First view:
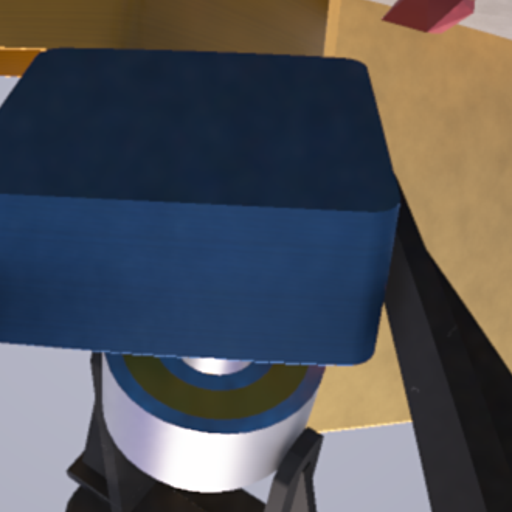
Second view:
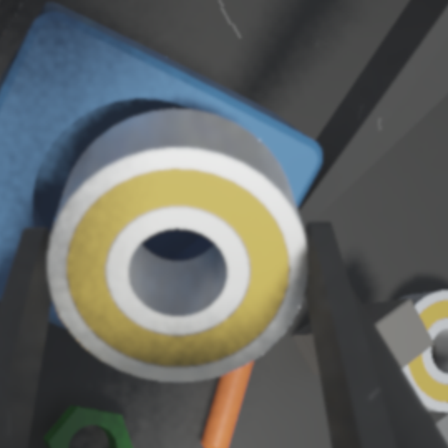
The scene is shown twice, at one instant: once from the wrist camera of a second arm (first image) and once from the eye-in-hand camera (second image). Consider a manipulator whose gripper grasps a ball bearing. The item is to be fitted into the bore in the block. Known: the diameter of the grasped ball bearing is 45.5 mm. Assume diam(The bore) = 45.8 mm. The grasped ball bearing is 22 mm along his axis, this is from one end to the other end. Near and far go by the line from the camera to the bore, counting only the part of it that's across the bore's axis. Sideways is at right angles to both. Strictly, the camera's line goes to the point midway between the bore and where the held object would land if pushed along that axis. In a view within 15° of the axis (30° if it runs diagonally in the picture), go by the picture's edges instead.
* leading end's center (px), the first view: (216, 340)
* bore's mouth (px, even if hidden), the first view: (198, 264)
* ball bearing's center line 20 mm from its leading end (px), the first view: (206, 397)
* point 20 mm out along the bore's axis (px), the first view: (197, 342)
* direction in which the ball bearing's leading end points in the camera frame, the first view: [0.08, -0.75, -0.66]
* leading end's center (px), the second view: (177, 221)
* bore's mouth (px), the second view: (140, 205)
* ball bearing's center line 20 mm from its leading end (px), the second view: (177, 268)
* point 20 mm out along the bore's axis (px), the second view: (154, 235)
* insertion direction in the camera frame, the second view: [-0.15, -0.33, 0.93]
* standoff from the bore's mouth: 16.0 mm
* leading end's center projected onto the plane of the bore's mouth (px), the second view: (165, 198)
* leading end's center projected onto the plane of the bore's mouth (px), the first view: (217, 276)

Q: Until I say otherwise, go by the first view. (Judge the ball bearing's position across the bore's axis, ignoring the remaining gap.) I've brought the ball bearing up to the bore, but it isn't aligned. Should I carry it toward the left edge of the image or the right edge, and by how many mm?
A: The left edge, 3.8 mm

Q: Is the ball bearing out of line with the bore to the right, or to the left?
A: right

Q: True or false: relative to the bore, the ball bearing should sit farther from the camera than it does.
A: True

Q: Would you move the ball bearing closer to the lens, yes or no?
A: No

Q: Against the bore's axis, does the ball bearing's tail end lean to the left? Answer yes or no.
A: yes

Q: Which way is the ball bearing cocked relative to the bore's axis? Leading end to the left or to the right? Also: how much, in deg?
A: right, 5°

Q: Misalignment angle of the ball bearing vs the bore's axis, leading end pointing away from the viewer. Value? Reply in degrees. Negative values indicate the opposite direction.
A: -10

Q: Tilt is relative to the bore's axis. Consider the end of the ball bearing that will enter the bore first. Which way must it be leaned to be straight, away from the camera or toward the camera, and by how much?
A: Away from the camera, 10°

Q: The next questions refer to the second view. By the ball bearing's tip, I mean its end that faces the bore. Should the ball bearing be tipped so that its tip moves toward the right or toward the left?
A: Its tip should move toward the left.
